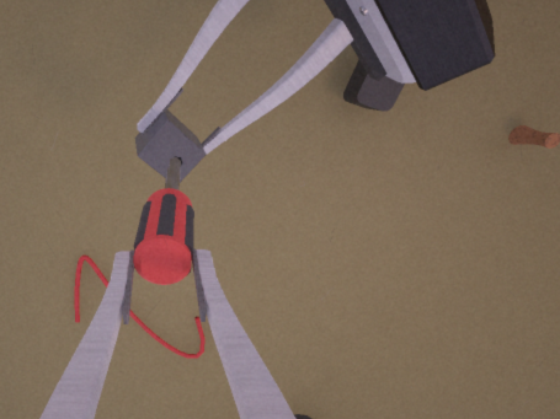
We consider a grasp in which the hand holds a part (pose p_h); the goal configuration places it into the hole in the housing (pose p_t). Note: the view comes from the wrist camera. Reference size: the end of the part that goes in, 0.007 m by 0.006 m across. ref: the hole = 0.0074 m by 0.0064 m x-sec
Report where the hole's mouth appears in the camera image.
(176, 162)
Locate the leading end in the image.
(175, 162)
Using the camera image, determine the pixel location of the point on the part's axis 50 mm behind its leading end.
(169, 206)
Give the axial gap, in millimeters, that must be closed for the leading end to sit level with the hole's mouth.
22.1 mm
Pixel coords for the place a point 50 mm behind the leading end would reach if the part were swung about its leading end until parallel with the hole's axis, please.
(189, 206)
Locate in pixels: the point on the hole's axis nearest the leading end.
(182, 177)
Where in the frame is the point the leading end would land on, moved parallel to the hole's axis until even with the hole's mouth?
(170, 148)
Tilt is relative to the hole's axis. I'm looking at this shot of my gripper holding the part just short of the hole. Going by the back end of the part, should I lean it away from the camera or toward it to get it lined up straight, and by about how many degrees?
Away from the camera, 3°
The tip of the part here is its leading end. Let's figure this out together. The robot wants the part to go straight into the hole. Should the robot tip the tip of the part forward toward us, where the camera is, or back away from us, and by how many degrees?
Forward toward us, 3 degrees.
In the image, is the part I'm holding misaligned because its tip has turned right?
Yes
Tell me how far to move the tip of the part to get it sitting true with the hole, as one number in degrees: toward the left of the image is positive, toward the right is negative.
10°
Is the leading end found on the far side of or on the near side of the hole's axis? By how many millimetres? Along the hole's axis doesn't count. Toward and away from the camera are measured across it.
near side, 9.6 mm
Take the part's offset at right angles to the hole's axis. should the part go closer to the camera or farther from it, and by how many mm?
farther from the camera, 9.6 mm
